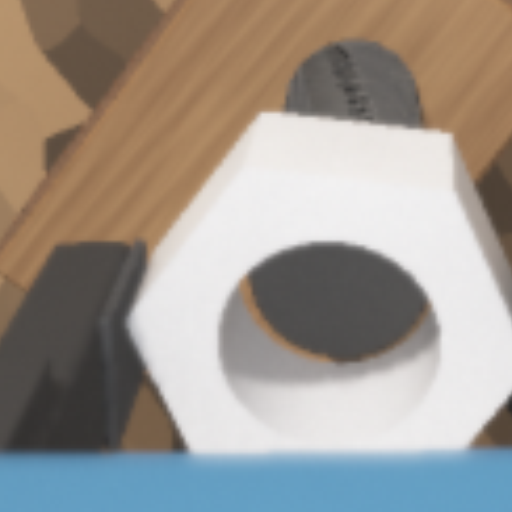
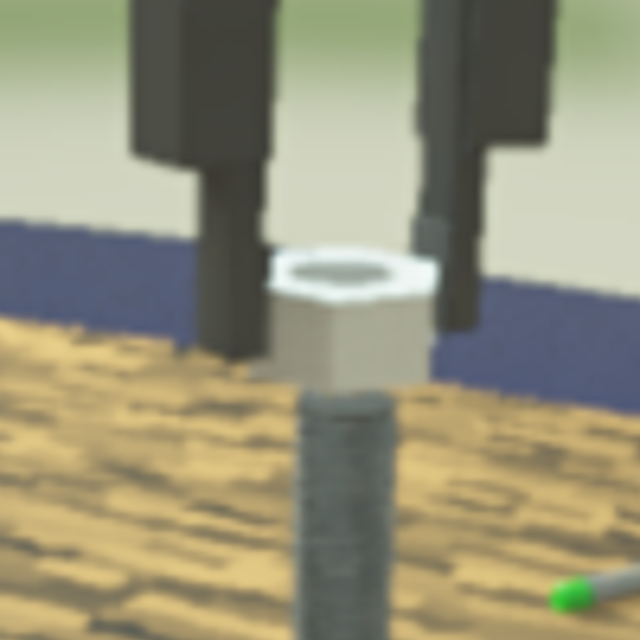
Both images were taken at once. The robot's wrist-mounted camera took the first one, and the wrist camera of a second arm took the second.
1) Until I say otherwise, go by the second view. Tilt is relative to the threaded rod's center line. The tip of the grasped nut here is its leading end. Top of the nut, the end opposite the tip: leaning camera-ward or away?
Camera-ward

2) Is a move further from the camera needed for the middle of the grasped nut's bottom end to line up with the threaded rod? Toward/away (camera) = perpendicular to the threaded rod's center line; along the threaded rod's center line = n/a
no
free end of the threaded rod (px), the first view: [341, 275]
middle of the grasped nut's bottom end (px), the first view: [338, 271]
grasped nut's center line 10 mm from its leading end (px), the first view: [333, 312]
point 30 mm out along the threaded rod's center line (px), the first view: [332, 398]
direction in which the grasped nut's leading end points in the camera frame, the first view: [0.00, -0.27, 0.96]
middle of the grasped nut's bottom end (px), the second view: [339, 363]
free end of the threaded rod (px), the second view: [347, 398]
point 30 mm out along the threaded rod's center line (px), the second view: [352, 234]
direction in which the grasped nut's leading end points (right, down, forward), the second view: [-0.07, 0.89, 0.45]
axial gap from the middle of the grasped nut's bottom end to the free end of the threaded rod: 6 mm
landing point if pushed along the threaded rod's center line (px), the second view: [339, 395]
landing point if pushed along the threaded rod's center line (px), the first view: [340, 251]

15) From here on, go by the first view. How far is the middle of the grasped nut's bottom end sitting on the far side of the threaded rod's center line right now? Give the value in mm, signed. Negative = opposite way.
-3

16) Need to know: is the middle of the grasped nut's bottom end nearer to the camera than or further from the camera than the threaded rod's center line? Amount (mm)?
3 mm nearer
